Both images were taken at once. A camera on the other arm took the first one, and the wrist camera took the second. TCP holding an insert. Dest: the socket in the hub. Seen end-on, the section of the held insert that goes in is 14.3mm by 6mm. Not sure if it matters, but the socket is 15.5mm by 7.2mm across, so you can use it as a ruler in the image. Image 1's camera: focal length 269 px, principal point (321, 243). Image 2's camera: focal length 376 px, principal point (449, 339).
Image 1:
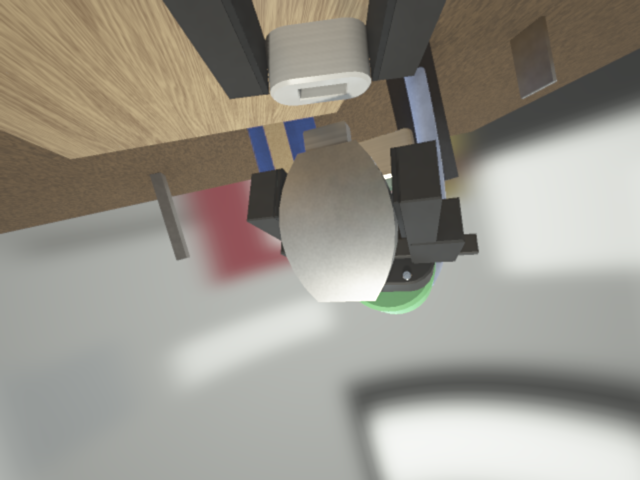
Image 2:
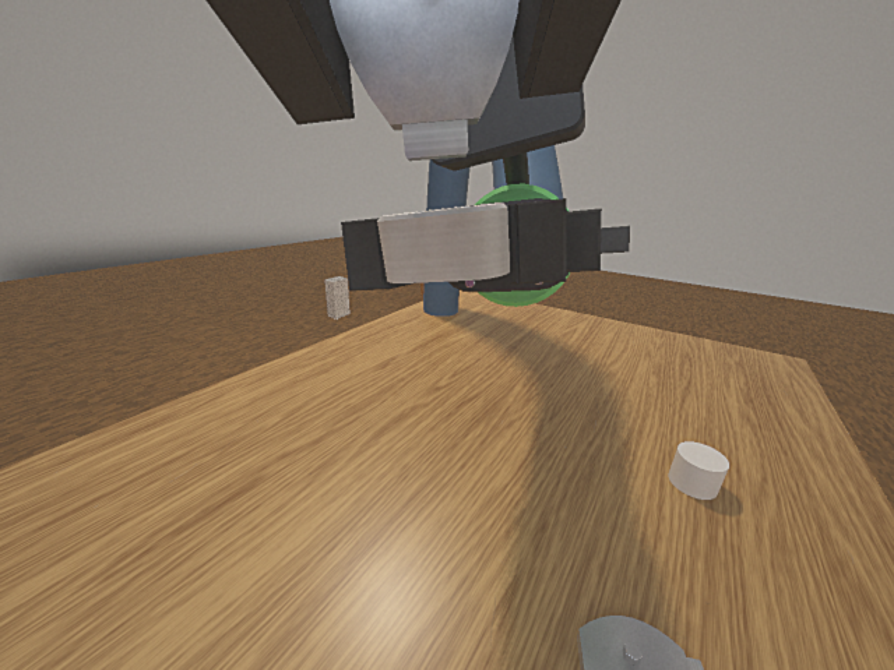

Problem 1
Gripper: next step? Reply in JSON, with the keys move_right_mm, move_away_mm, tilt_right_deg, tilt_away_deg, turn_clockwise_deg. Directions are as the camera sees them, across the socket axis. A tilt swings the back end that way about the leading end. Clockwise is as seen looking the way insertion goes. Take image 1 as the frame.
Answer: {"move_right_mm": 0.1, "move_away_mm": -0.1, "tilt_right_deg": -2, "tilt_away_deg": 1, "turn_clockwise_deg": 17}
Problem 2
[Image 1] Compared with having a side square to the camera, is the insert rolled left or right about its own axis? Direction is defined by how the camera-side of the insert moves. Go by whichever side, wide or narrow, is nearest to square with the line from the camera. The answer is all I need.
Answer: left
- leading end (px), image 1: (326, 128)
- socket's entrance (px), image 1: (322, 91)
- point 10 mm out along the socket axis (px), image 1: (325, 123)
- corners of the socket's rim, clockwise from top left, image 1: (297, 89), (347, 83), (346, 94), (300, 99)
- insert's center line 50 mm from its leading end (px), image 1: (345, 278)
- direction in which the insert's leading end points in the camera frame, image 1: [-0.13, -0.99, -0.06]
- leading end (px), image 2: (437, 157)
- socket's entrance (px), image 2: (443, 209)
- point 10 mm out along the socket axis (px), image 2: (438, 164)
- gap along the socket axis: 11.5 mm
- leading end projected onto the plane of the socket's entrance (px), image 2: (442, 209)
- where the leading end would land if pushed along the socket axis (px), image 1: (322, 92)
